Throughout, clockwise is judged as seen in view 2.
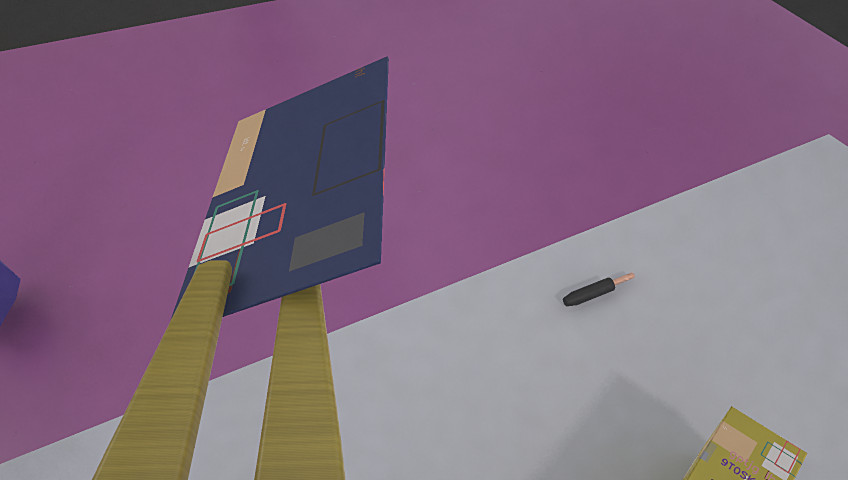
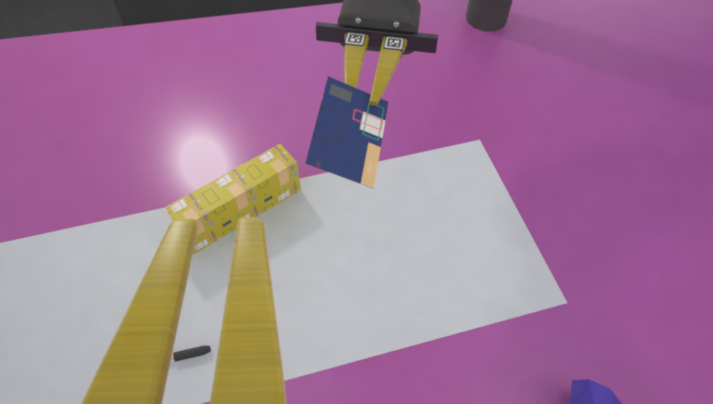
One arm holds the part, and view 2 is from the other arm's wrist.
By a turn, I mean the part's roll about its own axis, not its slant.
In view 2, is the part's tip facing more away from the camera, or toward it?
toward
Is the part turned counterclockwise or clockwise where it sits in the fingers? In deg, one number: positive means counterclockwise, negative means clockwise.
-23
